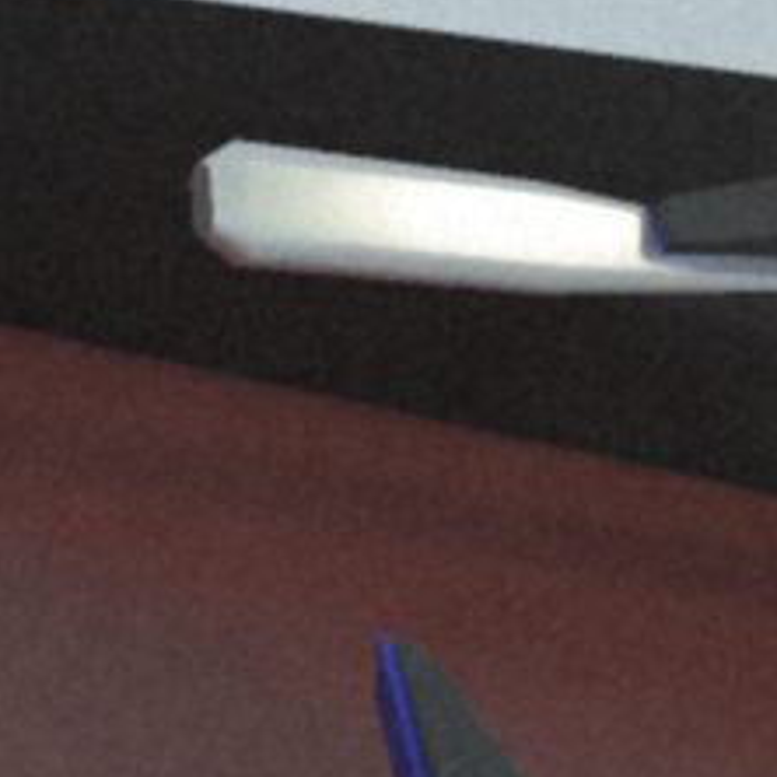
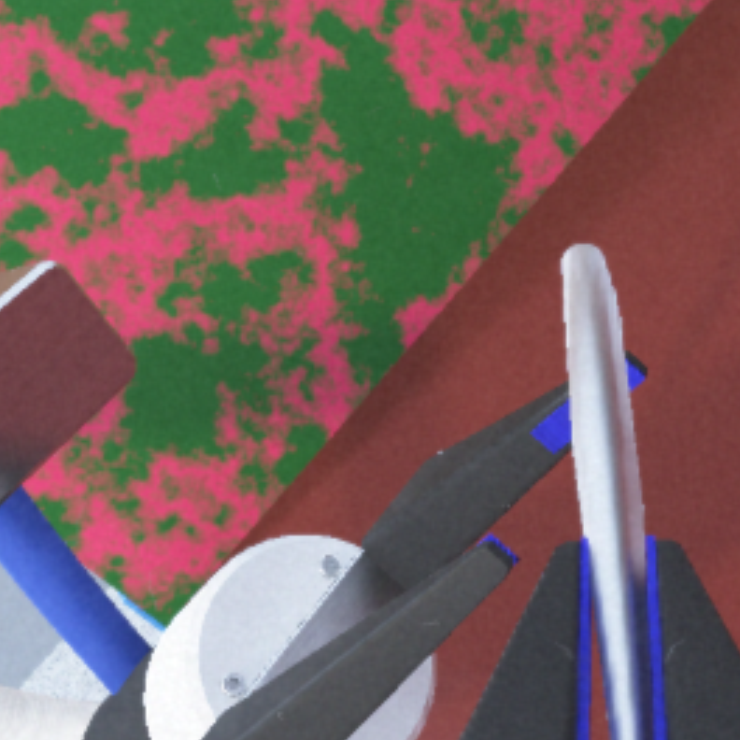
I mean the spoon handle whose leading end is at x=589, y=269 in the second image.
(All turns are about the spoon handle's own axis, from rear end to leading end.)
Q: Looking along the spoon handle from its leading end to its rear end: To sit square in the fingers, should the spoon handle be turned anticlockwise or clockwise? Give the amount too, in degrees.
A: anticlockwise, 15.1°
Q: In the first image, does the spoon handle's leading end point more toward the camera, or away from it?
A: toward
